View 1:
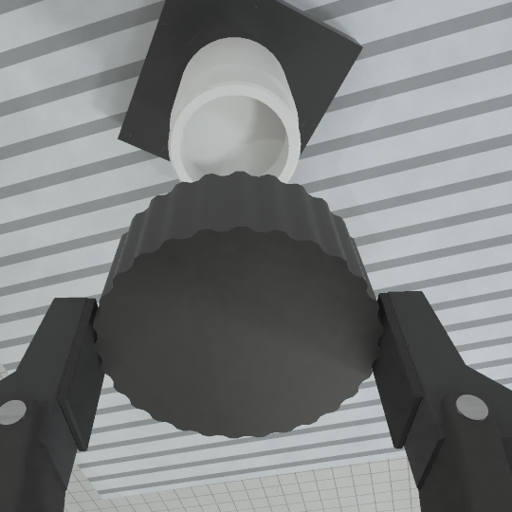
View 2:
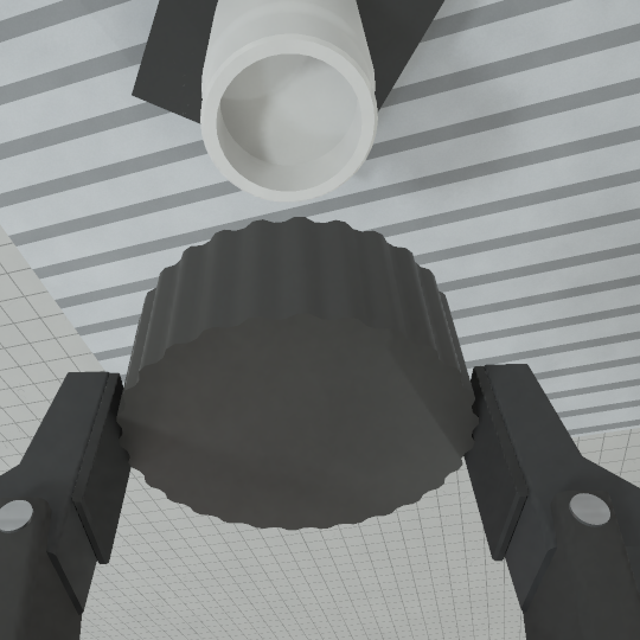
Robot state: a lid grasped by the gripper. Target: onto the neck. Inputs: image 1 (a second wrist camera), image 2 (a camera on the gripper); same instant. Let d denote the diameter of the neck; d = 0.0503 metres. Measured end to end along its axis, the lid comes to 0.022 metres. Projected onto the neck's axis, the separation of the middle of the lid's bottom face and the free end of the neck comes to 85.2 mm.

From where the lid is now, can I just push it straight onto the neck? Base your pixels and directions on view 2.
Yes. It's lined up and straight, so guide it straight on.
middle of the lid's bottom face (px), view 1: x=236, y=284
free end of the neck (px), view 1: x=234, y=150
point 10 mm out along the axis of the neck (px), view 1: x=234, y=161
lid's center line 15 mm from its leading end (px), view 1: x=236, y=326
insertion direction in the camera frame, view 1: [0.02, -0.58, 0.81]
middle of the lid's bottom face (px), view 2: x=294, y=346
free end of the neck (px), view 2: x=288, y=128
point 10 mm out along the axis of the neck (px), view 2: x=289, y=145
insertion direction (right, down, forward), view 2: [0.00, -0.72, 0.70]
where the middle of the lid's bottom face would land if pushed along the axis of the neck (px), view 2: x=289, y=130
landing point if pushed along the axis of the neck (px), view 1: x=234, y=149
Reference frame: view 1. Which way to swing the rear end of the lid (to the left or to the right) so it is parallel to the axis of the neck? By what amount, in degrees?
0 degrees
